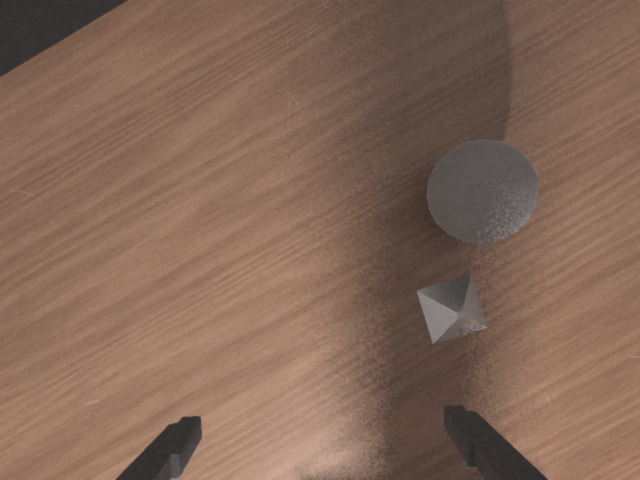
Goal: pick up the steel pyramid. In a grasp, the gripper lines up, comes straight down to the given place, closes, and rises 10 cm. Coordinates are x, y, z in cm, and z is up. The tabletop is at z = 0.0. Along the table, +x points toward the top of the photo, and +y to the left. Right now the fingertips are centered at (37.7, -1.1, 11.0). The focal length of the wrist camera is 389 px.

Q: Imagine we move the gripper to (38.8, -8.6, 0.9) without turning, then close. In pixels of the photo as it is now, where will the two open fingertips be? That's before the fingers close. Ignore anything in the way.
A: (392, 315) and (523, 309)

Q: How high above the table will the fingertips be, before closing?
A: 0.9 cm

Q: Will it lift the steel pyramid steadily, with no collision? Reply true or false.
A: false

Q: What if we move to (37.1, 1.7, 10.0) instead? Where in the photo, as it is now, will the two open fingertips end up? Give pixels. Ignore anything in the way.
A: (126, 427) and (348, 418)

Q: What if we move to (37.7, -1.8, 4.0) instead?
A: (261, 352) and (413, 345)

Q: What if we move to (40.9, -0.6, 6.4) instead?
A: (221, 295) and (397, 287)

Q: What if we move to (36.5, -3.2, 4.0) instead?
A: (289, 375) and (441, 369)
